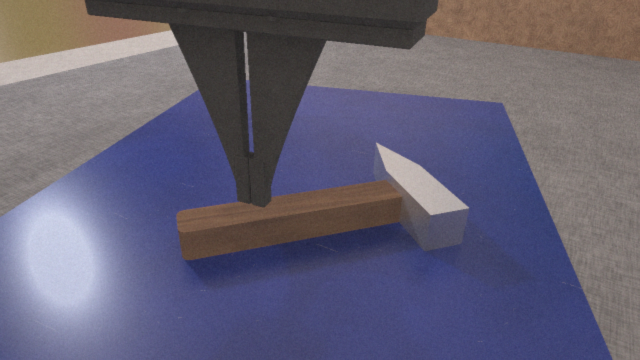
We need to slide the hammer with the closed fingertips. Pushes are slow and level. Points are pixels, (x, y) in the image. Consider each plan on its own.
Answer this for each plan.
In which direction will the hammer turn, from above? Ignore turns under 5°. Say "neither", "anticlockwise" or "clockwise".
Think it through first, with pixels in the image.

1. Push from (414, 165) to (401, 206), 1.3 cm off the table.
Center of mass: (403, 197)
The line of the push goes through the center of mass.
The fingertip meets that side 36° from head-on, so it slides along it, and the force ends up right of the center of mass.
That turns it counterclockwise.
Answer: anticlockwise

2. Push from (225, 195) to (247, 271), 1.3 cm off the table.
Center of mass: (403, 197)
Looking along the push, its line passes 13.3 cm right of the center of mass.
Pushing on the right turns it counterclockwise.
Answer: anticlockwise

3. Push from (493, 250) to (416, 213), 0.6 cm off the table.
Center of mass: (403, 197)
The line of the push goes through the center of mass.
That leaves almost no lever to turn it.
Answer: neither
